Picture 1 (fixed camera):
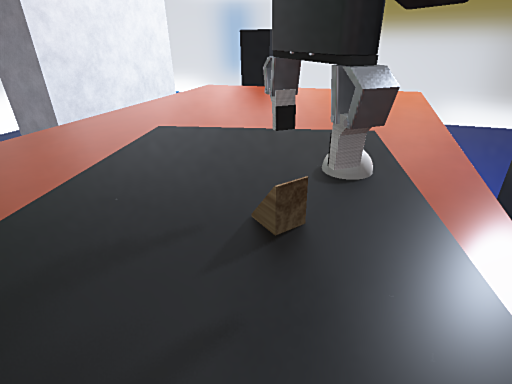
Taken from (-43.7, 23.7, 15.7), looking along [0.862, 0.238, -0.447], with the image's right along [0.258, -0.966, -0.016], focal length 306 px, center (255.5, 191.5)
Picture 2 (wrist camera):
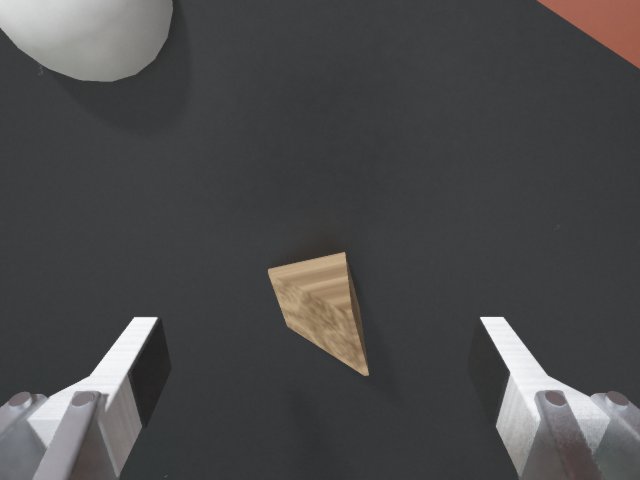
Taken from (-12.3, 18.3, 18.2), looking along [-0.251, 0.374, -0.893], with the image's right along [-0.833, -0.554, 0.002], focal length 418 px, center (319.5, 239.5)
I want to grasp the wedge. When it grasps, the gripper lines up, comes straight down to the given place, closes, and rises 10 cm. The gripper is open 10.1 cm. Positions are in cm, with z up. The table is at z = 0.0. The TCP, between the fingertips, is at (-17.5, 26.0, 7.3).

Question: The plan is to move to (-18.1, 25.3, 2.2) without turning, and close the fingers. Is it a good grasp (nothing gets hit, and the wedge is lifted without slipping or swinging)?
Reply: No
